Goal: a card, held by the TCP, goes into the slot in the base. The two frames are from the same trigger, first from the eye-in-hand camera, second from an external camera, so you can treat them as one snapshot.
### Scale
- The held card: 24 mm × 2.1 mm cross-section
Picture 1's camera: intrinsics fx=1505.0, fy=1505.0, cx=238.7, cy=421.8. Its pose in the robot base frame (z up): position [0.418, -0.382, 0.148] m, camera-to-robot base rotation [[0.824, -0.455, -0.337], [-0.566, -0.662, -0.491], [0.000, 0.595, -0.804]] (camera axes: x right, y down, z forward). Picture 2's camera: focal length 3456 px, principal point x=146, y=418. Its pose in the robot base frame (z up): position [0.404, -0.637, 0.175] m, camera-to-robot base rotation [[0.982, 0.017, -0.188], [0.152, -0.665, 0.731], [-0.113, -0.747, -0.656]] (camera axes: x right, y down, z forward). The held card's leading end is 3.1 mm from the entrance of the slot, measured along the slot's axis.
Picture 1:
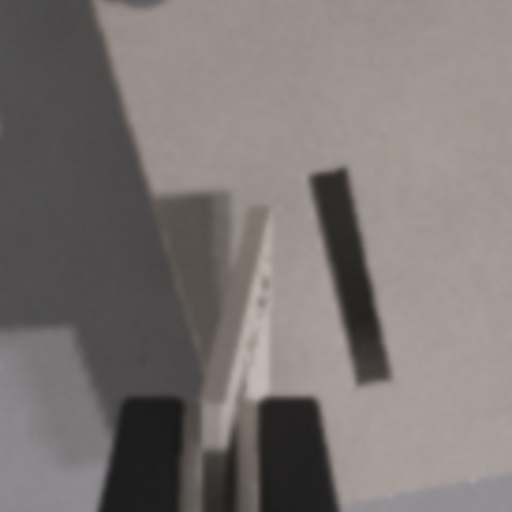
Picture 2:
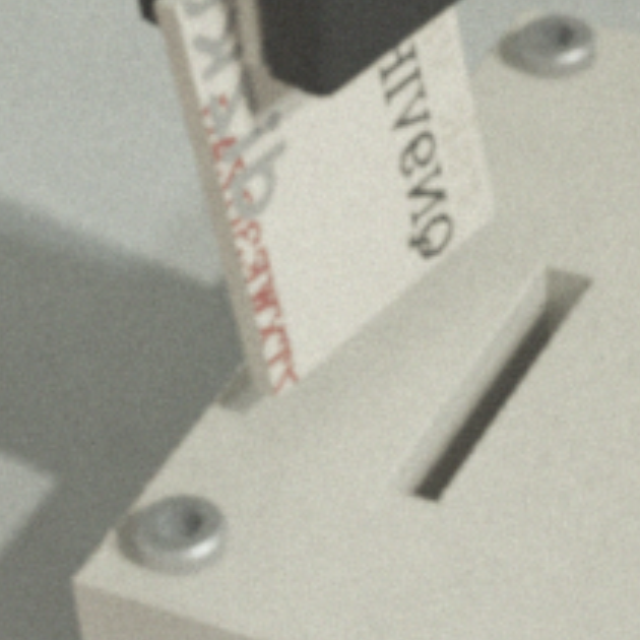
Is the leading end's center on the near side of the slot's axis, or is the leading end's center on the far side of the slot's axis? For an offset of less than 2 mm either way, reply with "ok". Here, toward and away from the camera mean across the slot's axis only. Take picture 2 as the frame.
Far side
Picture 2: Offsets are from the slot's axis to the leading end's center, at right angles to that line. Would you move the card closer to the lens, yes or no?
Yes
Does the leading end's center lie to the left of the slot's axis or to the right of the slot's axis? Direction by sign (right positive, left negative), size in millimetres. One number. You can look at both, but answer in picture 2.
-7.6
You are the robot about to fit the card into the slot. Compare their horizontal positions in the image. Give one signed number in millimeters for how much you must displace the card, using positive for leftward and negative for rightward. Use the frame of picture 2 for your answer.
-7.6 mm
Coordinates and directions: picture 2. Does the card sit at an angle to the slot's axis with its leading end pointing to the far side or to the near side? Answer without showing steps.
Near side
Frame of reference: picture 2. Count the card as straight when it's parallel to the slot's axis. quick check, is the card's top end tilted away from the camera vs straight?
yes
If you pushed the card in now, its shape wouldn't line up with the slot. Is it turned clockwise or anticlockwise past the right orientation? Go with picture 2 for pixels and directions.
It's turned clockwise past it.
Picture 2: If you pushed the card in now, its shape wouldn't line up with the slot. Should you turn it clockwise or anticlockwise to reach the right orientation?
Turn it anticlockwise.
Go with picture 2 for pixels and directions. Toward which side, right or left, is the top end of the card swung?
left
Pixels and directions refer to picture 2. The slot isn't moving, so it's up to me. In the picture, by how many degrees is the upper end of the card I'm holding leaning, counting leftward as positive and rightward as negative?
7°
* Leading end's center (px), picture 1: x=259, y=308
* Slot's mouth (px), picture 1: x=350, y=283
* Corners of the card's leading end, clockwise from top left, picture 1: x=249, y=203, x=271, y=205, x=268, y=404, x=249, y=402
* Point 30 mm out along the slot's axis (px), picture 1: x=371, y=464
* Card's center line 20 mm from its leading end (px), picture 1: x=233, y=430
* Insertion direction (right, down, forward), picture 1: [0.00, -0.60, 0.80]
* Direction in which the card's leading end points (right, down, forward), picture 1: [0.13, -0.61, 0.78]
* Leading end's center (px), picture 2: x=378, y=302
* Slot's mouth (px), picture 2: x=492, y=377
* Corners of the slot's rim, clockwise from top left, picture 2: x=544, y=262, x=594, y=275, x=436, y=501, x=383, y=485
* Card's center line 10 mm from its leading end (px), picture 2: x=351, y=187
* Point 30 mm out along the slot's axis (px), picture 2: x=470, y=27
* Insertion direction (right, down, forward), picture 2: [0.11, 0.75, 0.66]
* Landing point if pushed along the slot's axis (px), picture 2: x=381, y=335
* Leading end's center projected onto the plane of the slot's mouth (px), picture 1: x=259, y=292
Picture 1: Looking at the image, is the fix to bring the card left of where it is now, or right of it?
The fix is to bring it right.
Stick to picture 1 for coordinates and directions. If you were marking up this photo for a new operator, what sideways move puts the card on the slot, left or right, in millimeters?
Right, 9.4 mm
